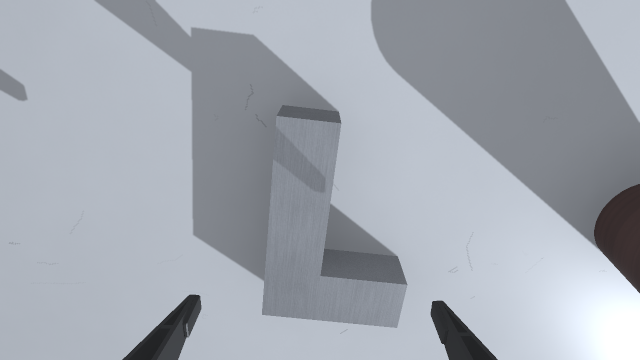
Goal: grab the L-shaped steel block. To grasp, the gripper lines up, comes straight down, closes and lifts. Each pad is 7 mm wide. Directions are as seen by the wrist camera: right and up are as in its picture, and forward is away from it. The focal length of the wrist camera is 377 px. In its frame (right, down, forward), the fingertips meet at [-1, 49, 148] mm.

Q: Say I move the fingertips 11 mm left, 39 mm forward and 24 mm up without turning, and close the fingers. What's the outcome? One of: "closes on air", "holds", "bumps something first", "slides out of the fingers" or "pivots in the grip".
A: holds

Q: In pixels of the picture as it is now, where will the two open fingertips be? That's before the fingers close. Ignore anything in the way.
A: [204, 226] and [385, 231]

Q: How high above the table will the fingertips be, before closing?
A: 9 mm

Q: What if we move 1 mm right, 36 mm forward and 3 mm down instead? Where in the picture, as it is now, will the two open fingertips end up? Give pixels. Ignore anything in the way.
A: [227, 283] and [412, 288]

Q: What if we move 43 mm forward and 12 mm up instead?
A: [227, 250] and [406, 254]
